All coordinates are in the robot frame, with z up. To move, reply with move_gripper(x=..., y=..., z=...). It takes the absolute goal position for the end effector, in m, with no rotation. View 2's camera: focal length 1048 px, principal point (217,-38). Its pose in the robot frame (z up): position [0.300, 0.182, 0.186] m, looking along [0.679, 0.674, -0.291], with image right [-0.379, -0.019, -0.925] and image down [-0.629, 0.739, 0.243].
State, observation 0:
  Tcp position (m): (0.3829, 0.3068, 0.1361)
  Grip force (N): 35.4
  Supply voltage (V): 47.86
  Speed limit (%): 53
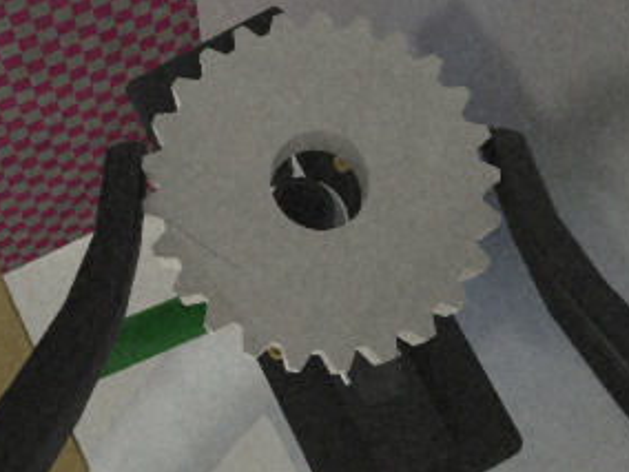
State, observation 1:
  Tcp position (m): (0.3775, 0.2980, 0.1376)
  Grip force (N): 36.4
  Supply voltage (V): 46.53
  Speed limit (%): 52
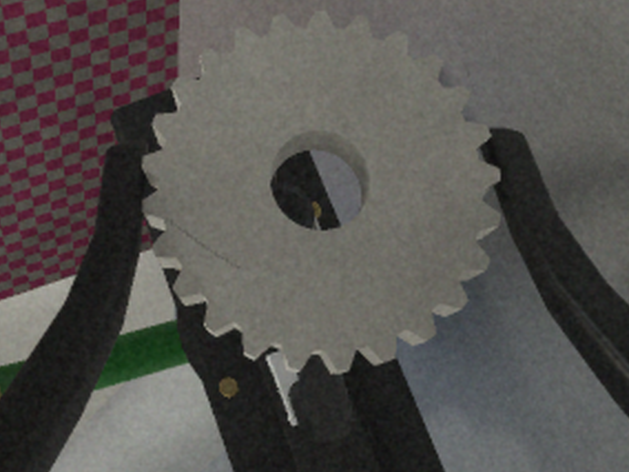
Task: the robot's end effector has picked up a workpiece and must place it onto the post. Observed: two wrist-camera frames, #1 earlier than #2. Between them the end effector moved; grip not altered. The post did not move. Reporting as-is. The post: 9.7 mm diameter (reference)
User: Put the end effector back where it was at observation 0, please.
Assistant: move_gripper(x=0.3829, y=0.3068, z=0.1361)

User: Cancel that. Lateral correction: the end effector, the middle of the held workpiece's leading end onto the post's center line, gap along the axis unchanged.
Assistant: move_gripper(x=0.3788, y=0.2984, z=0.1416)

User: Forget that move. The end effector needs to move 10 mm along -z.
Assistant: move_gripper(x=0.3775, y=0.2980, z=0.1276)
